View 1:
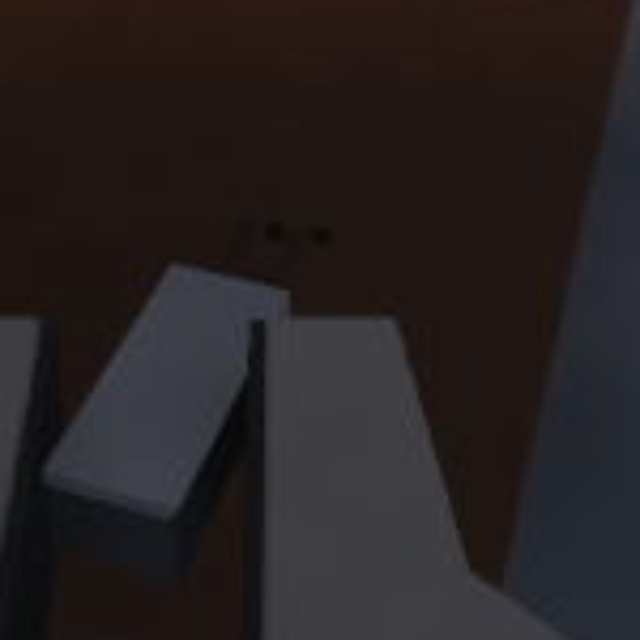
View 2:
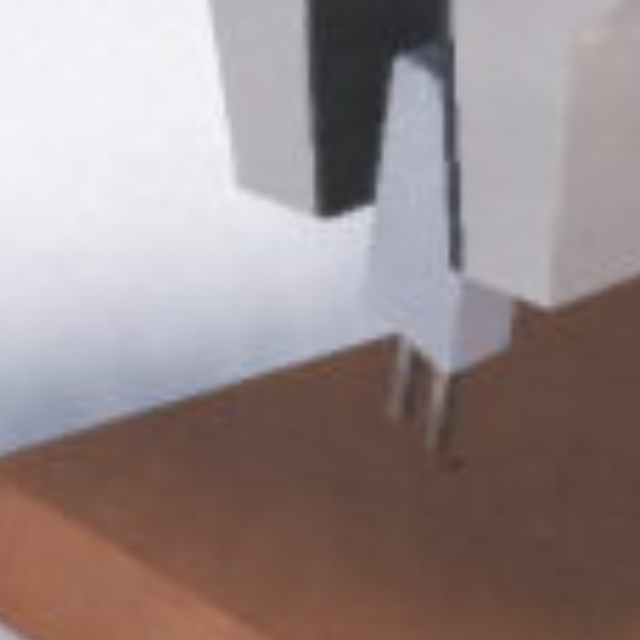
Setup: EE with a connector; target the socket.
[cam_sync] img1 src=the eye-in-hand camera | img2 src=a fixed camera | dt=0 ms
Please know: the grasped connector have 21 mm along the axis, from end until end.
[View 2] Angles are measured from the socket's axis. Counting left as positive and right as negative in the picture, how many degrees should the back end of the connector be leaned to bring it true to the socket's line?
10°

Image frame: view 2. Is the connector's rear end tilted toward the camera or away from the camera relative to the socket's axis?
toward

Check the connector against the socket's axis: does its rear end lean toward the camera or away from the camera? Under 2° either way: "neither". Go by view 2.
toward

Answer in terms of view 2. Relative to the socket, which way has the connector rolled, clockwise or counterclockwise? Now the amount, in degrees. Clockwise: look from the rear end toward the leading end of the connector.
counterclockwise, 9°

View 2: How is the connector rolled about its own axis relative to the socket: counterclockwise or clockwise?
counterclockwise

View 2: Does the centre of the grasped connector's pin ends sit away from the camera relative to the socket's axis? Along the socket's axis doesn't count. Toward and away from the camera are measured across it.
no

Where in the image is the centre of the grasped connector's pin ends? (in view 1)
[274, 230]

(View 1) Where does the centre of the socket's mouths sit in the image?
[298, 236]

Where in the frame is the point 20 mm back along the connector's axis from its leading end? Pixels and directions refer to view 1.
[114, 519]

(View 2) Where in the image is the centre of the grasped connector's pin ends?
[418, 433]

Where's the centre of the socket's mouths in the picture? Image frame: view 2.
[438, 455]

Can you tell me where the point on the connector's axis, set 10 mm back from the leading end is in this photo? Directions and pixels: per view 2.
[443, 263]

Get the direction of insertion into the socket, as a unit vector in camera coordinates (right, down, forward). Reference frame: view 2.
[0.06, 0.97, 0.24]

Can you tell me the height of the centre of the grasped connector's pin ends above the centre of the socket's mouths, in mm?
2 mm

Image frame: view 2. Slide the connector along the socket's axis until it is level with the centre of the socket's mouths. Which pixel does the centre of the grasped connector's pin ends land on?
[422, 477]

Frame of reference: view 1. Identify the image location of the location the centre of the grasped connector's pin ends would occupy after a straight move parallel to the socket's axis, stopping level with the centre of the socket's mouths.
[272, 202]

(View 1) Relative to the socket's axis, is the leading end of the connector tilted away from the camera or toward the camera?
away

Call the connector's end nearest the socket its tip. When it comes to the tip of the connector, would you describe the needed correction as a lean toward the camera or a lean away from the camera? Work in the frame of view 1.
Toward
